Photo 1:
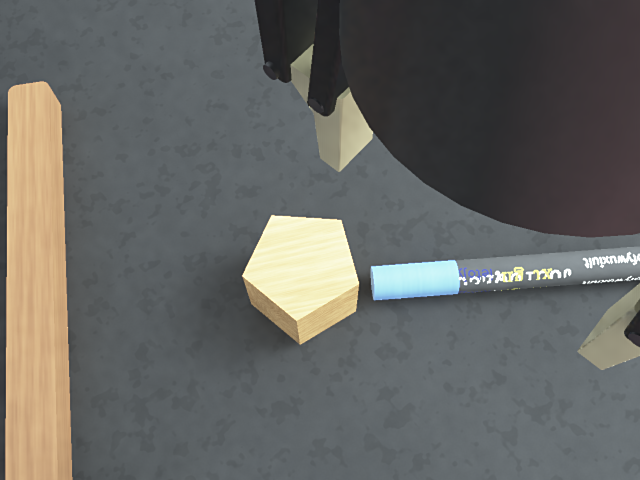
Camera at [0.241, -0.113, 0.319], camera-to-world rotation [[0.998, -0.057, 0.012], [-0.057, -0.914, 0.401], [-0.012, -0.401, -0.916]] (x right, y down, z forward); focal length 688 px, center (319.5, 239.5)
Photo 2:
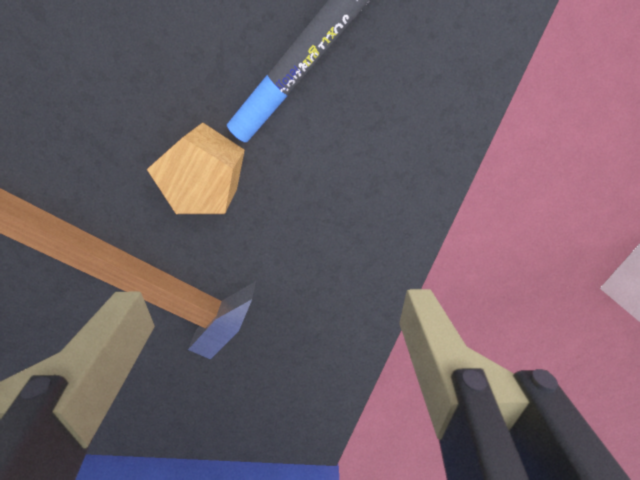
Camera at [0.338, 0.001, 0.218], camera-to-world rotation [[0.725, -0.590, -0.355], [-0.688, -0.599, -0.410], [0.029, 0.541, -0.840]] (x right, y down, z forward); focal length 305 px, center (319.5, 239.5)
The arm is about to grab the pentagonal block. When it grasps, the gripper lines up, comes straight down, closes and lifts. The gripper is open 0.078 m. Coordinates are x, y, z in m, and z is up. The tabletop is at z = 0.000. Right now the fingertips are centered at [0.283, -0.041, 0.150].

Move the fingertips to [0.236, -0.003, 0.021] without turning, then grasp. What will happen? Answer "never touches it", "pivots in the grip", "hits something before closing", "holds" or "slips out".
holds

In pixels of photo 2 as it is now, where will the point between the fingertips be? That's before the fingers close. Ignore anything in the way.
[204, 174]

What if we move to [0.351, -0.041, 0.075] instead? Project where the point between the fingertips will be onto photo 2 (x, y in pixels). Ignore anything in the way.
[397, 103]

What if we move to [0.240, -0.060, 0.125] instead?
[249, 339]
